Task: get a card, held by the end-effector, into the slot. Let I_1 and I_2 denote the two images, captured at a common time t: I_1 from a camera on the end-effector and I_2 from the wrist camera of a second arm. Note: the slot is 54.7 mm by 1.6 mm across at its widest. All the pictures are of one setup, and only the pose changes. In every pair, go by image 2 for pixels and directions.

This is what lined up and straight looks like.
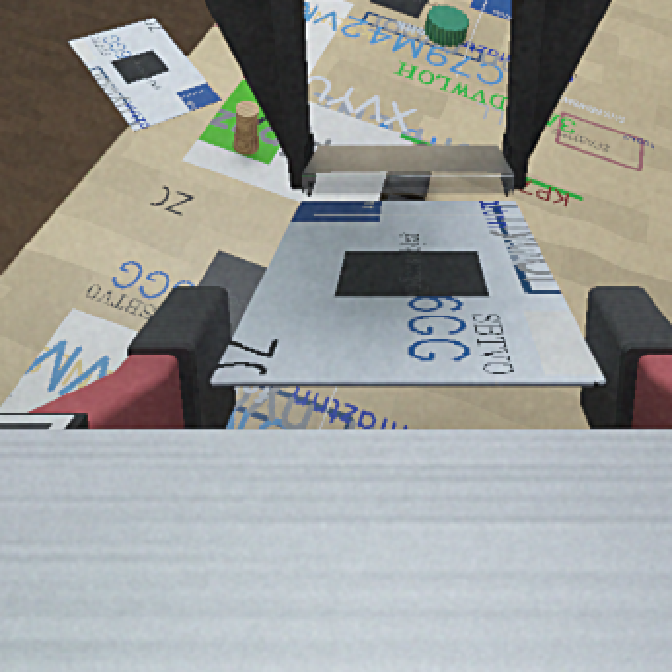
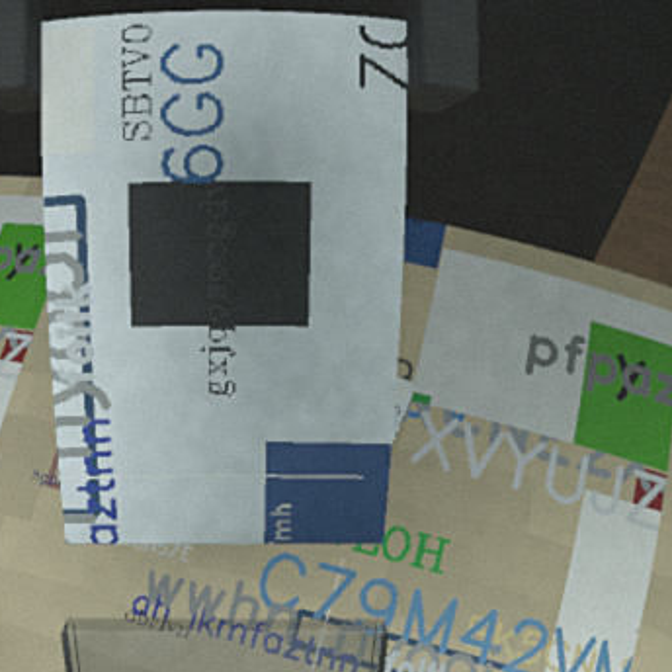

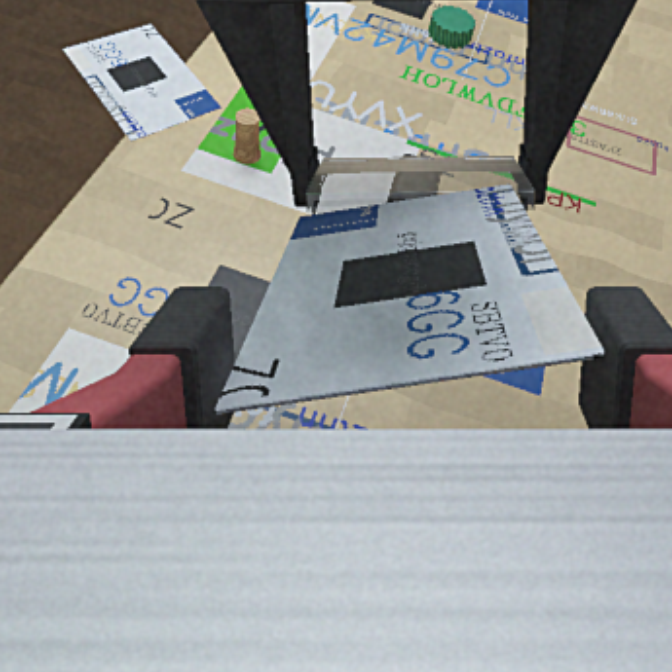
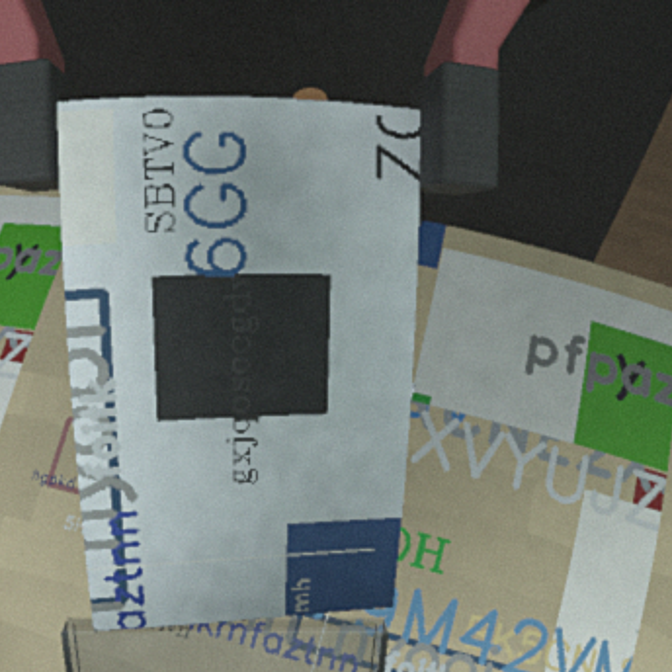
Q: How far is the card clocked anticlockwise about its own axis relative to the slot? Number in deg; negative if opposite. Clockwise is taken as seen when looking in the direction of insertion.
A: 8.2
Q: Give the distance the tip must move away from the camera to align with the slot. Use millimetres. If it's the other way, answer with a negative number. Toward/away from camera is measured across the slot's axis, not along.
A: 0.5
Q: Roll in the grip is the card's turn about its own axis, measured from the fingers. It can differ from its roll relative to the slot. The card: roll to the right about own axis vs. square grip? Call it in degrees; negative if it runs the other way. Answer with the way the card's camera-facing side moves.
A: 9.0
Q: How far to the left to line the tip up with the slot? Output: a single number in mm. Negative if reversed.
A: 4.0
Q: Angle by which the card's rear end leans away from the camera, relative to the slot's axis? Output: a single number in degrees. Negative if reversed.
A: 0.0
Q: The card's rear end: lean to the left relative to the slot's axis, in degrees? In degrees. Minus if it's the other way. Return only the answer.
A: 0.6
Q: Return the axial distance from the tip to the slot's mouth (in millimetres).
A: 1.5 mm
